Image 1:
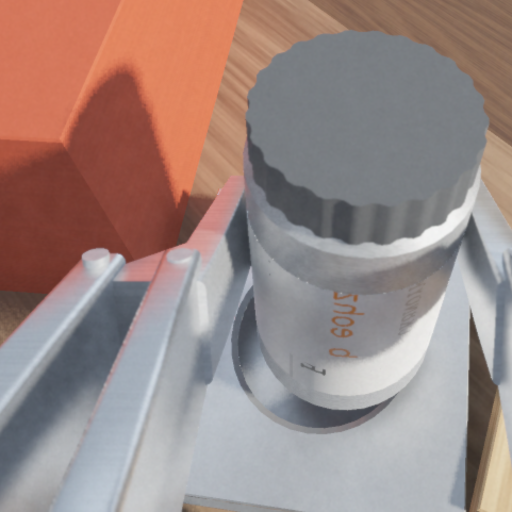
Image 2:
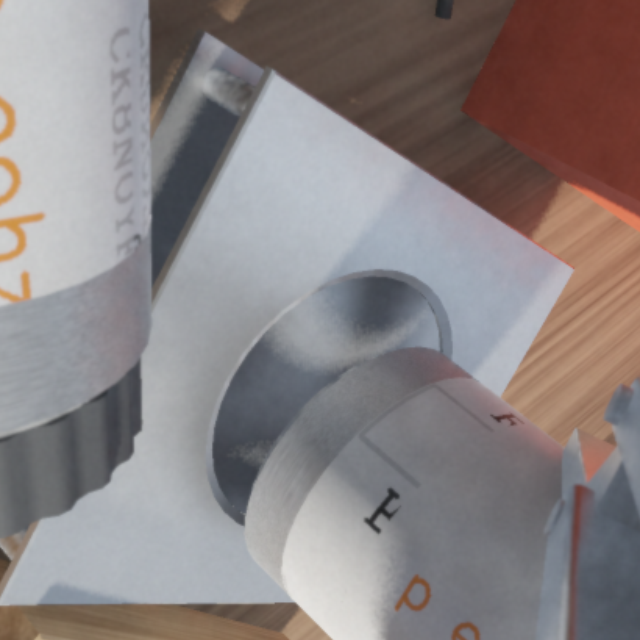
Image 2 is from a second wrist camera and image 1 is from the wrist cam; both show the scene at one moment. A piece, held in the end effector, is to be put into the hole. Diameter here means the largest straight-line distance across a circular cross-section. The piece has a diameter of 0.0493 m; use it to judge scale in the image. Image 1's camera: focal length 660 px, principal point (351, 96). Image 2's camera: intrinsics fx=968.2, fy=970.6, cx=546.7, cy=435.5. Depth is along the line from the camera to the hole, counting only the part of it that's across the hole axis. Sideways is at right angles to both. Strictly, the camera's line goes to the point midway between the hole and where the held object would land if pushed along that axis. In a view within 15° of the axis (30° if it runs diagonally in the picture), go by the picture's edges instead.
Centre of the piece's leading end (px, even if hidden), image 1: (343, 323)
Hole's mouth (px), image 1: (323, 333)
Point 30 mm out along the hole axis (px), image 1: (317, 292)
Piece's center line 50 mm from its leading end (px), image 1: (354, 224)
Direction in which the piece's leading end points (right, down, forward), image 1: [-0.06, 0.71, 0.70]
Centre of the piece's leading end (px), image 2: (353, 457)
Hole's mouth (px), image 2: (341, 407)
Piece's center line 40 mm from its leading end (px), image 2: (513, 597)
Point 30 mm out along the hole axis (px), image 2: (452, 496)
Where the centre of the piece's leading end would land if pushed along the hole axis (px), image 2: (329, 437)
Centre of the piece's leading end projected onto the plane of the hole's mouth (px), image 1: (344, 332)
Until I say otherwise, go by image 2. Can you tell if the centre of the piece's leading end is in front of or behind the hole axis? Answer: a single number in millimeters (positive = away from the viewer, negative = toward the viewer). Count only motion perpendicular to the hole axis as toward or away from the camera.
2.9
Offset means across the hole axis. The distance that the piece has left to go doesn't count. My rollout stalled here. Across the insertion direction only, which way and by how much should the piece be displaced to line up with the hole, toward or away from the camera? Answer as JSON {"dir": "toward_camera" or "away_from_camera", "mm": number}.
{"dir": "toward_camera", "mm": 2.9}
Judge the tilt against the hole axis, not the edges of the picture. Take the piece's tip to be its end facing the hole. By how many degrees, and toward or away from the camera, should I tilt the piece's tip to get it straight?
7 degrees, away from the camera.
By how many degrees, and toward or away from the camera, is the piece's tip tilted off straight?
7 degrees, toward the camera.
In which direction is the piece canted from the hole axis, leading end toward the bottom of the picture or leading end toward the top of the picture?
Up
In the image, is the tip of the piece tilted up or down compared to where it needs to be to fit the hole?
up
